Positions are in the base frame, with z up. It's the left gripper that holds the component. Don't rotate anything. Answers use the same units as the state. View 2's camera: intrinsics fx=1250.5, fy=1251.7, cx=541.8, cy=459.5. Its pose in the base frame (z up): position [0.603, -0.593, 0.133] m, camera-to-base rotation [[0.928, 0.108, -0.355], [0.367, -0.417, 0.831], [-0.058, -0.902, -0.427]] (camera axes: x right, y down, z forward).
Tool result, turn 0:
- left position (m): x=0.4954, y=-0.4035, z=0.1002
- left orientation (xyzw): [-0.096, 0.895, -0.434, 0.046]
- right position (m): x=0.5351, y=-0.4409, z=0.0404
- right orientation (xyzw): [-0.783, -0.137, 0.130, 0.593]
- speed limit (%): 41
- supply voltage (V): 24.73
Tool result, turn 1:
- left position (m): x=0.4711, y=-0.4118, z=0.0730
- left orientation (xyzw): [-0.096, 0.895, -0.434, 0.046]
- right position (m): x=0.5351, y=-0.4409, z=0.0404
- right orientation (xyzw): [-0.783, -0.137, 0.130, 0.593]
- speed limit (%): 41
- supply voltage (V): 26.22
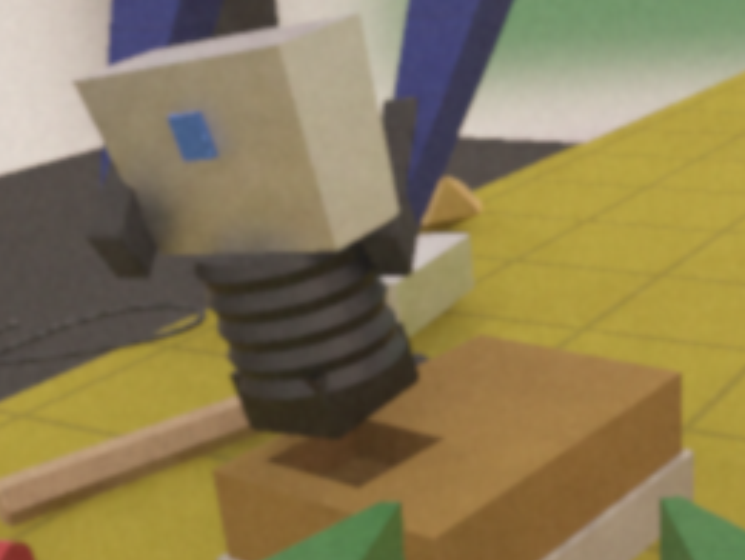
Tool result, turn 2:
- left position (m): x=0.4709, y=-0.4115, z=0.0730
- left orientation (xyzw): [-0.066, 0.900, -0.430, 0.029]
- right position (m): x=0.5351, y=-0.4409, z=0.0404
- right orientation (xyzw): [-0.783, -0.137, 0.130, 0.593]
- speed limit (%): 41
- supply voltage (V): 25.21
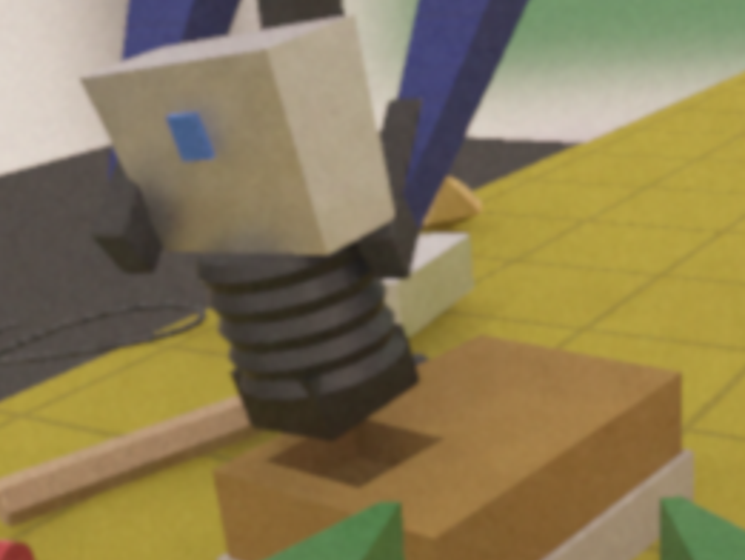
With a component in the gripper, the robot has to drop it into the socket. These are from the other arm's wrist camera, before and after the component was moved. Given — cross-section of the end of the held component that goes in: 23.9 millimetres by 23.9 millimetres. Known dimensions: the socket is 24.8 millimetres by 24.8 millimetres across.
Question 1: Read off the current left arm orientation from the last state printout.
[-0.066, 0.900, -0.430, 0.029]

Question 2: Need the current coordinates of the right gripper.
x=0.5351, y=-0.4409, z=0.0404
